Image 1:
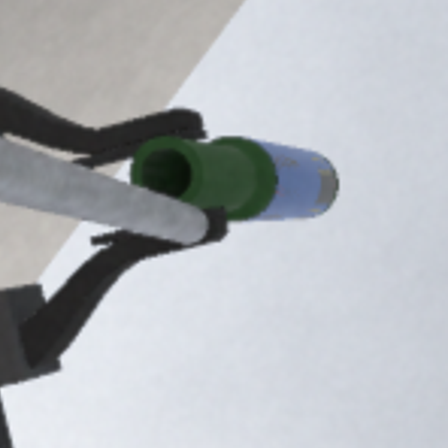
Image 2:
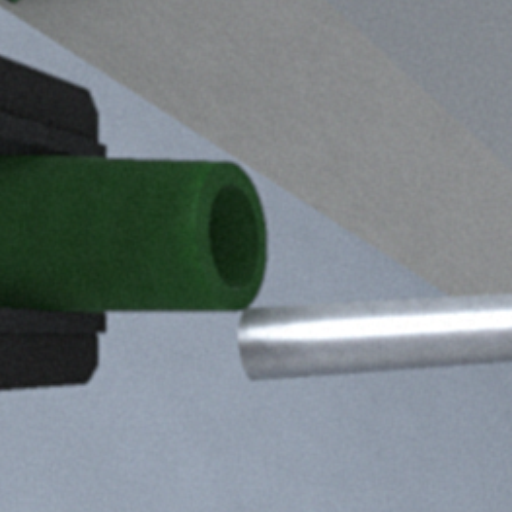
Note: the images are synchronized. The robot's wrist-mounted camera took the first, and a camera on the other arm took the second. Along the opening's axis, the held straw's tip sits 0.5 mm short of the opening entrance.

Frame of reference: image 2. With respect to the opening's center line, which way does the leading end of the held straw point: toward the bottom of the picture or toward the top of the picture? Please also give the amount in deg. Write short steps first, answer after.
Leading end at (251,344)
10 mm back along its center line: (379,336)
If it were straight, that would be at (376,343)
The difference has a component of 6.6 px toward the top of the picture
At about 11.47 px/mm, that's 6.6 / 11.47 = 0.6 mm
Its tail end leans asin(0.6 / 10) = 3° that way, so its leading end points toward the bottom of the picture
=> Down, 3°

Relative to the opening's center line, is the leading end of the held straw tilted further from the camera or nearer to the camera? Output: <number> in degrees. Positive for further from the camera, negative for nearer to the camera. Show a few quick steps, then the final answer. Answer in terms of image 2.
If it were straight, the held straw would be seen about 67° from end-on
It's seen about 73° from end-on
Its tail end leans 73 - 67 = 6° further from the camera, so its leading end points nearer to the camera
=> -6

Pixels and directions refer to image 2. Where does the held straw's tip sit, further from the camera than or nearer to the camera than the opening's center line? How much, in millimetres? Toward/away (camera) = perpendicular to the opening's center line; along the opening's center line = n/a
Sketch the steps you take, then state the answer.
Image 2: leading end at (251,344), opening at (235,237)
Image 1: leading end at (187,224), opening at (166,174)
Let g be the gap along the axis, d the offset away from image 2's camera, and s the offset downward in image 2
s ≈ 8.9 mm
In image 2 it looks 0.7 mm out along the axis: 0.92 g + 0.4 d - 0.03 s = 0.7
In image 1 it looks -3.9 mm out along the axis: 0.33 g - 0.88 d - 0.33 s = -3.9
Solving: g = 0.5 mm, d = 1.3 mm
=> Further, 1.3 mm

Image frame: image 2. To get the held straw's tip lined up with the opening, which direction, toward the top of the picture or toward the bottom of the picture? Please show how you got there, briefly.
Leading end at (251,344), opening at (235,237)
Gap along the axis ≈ 0.5 mm
Pushed straight in, it lands at (245,344)
Its miss has a component of 107.2 px toward the bottom of the picture
Scale that way ≈ 12.03 px/mm
Offset = 107.2 / 12.03 = 8.9 mm
=> Up
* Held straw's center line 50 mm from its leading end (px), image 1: (88,195)
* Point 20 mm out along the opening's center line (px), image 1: (118,170)
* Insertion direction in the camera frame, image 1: [0.04, -0.03, 1.00]
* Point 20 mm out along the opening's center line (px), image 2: (487,240)
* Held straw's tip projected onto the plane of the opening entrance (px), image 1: (188,224)

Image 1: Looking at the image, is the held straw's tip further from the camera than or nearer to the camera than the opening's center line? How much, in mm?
Nearer, 3.8 mm

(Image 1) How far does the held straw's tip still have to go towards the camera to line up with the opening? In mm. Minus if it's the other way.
-3.8
